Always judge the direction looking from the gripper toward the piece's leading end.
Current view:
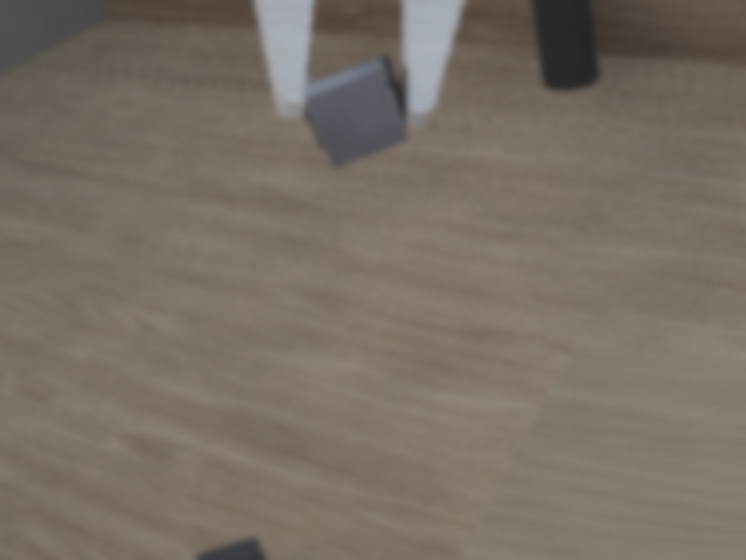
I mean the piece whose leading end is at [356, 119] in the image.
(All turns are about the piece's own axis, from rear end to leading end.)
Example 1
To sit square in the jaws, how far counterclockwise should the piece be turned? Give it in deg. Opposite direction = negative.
26
